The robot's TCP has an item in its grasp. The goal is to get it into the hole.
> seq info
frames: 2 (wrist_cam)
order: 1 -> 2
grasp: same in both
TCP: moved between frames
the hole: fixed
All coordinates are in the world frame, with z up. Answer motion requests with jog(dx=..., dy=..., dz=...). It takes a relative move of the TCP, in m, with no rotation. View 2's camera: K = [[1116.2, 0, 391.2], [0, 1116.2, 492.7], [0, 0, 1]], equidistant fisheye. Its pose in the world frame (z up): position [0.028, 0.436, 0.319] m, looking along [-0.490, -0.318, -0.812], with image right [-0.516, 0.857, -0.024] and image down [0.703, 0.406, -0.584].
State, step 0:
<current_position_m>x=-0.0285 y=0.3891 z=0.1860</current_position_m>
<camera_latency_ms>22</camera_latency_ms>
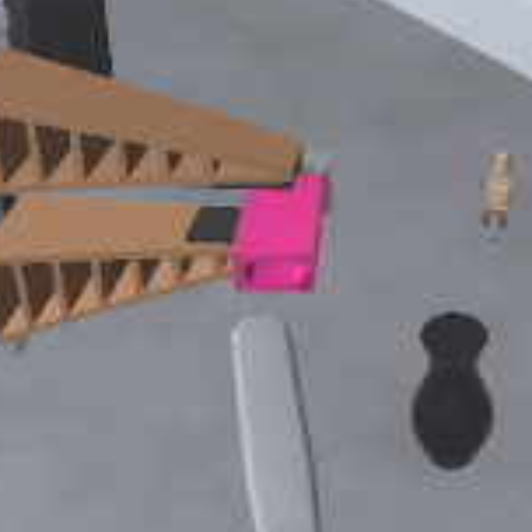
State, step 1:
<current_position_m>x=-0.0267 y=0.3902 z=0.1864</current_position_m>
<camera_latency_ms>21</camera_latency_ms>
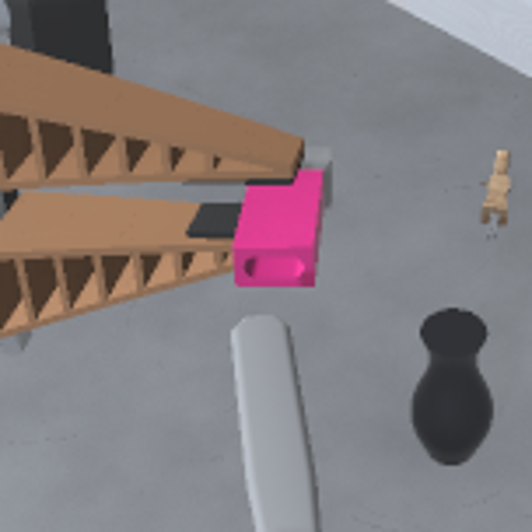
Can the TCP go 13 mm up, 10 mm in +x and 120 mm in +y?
jog(dx=0.0100, dy=0.1200, dz=0.0130)

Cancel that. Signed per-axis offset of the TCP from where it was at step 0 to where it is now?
x=0.0018 y=0.0011 z=0.0004
